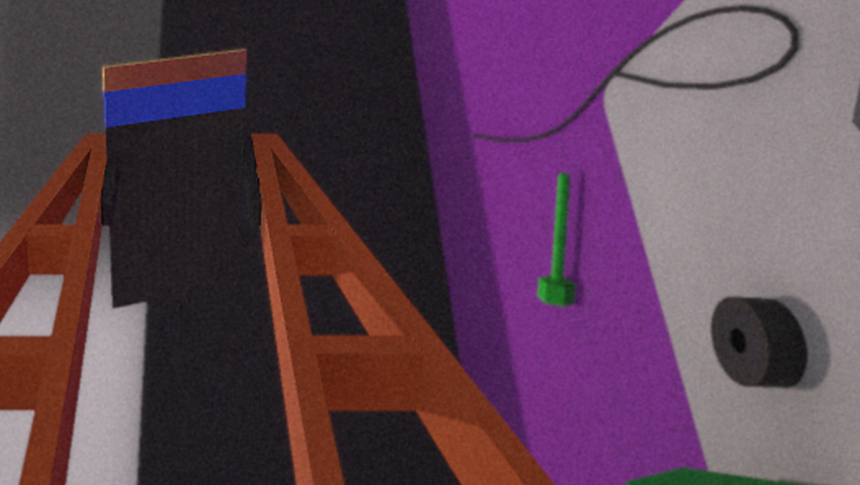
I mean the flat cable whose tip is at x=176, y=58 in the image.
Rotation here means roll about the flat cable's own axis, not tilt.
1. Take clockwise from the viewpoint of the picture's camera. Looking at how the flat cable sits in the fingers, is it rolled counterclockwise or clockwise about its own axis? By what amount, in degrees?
Counterclockwise, 17 deg
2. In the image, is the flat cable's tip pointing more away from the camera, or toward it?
Toward
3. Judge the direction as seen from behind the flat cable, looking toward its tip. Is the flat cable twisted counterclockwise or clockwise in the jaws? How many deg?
Clockwise, 17 deg
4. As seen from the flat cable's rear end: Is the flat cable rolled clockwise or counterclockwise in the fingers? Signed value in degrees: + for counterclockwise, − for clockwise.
-17
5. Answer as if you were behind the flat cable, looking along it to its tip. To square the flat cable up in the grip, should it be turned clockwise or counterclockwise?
Counterclockwise
